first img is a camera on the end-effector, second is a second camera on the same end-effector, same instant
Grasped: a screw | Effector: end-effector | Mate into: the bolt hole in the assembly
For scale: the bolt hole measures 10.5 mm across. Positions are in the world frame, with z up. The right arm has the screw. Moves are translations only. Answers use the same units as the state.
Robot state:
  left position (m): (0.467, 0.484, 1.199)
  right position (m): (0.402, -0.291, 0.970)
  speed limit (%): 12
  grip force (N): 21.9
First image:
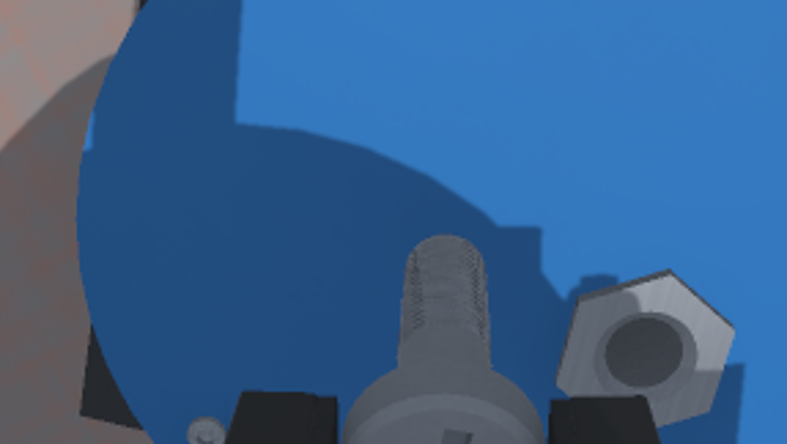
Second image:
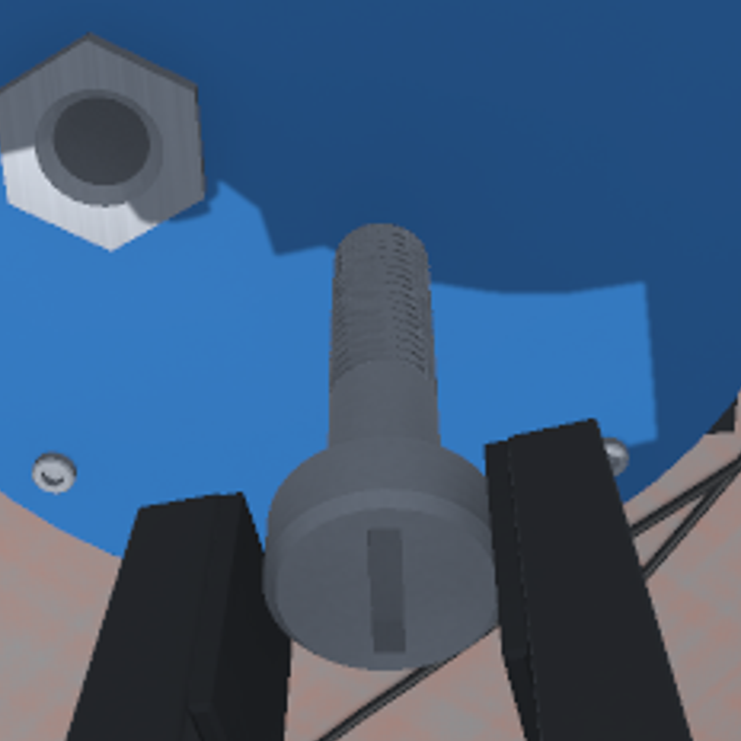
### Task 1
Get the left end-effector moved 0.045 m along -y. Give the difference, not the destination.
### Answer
(0.000, -0.045, 0.000)
